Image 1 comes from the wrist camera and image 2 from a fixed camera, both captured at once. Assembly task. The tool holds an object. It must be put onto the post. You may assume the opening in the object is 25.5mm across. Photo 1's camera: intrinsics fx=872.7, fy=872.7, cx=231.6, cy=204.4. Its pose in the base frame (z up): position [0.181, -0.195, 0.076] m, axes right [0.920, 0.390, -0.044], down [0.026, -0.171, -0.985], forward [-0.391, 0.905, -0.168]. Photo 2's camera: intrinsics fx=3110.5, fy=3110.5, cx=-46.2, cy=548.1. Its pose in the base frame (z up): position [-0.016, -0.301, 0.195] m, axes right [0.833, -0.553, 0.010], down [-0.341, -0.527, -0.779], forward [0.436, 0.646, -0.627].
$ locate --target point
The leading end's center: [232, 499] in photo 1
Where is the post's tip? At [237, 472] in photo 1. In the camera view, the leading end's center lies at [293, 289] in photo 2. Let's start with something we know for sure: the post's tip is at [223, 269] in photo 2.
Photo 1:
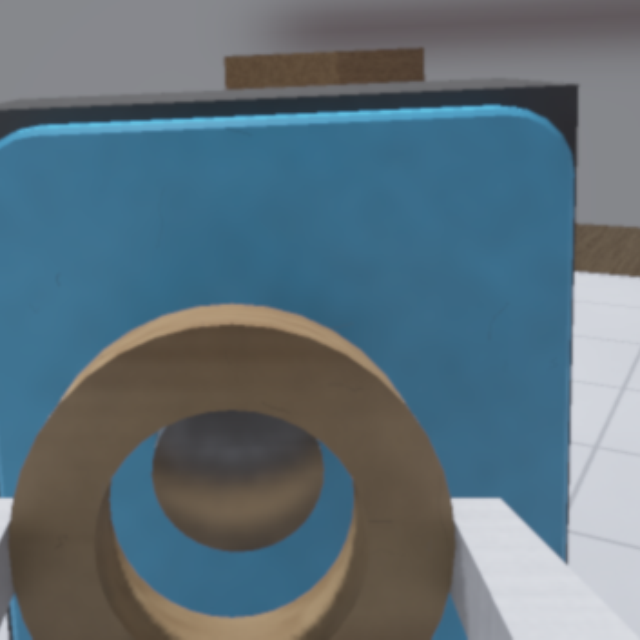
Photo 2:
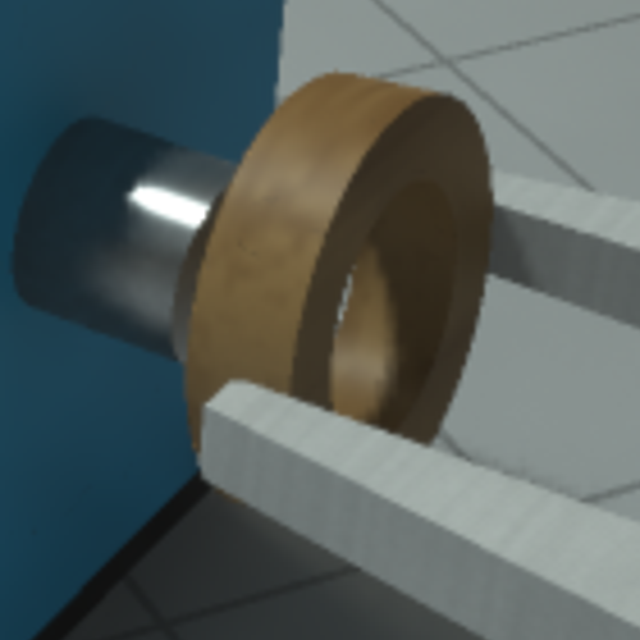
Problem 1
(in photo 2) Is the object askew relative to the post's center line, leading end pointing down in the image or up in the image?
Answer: Down
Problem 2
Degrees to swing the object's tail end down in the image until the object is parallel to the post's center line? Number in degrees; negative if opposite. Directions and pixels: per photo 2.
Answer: 5.1
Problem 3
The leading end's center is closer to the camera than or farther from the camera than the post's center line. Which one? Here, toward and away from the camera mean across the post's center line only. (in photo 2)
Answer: Closer
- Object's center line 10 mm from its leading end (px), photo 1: [232, 542]
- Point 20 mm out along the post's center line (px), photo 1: [239, 576]
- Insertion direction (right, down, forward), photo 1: [0.00, -0.17, 0.99]
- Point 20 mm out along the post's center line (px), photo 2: [411, 337]
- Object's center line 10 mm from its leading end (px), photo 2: [389, 314]
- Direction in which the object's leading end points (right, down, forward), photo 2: [-0.83, -0.26, 0.48]
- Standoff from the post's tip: 0.79 cm
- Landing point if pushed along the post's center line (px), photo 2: [220, 263]
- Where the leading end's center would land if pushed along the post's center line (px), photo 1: [232, 464]
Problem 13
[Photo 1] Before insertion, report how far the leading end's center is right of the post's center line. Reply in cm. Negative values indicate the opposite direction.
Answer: -0.07
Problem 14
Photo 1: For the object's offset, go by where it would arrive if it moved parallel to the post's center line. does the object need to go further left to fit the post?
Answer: no
